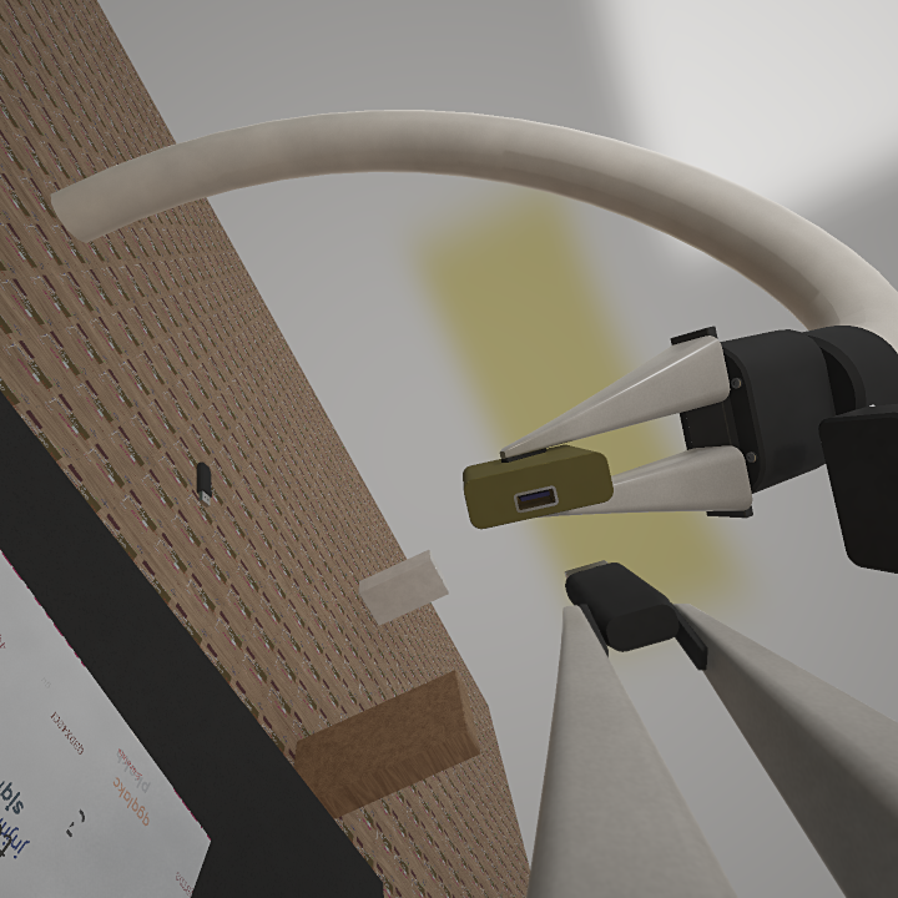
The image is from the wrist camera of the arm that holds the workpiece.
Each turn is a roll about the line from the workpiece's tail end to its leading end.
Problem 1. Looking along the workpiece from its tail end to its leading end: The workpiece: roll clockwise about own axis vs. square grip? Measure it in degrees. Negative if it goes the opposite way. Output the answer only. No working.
-14.7
